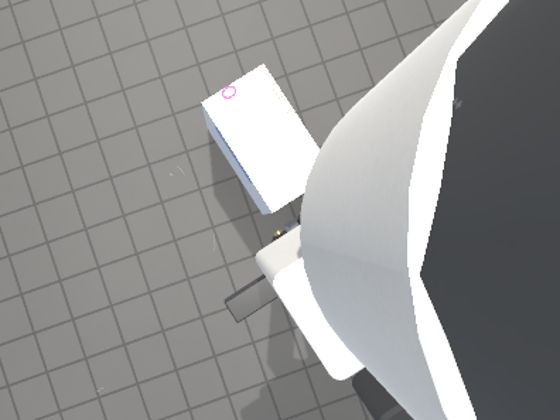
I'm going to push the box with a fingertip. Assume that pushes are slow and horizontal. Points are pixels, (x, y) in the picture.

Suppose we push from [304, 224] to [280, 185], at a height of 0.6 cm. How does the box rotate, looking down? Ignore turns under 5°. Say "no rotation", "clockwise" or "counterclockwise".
no rotation
